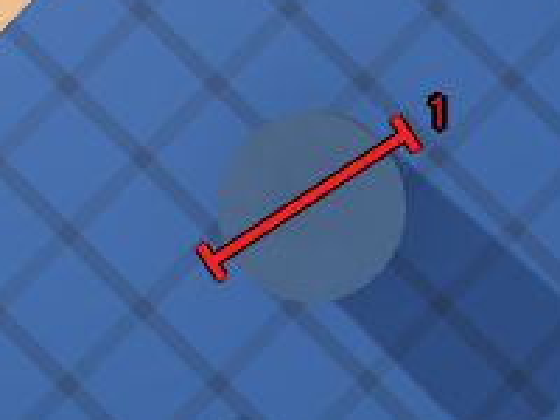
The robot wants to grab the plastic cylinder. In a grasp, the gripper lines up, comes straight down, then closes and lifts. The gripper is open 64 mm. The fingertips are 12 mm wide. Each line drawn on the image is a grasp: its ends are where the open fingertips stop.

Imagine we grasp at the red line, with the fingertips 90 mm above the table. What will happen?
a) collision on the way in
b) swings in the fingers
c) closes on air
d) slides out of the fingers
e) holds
c
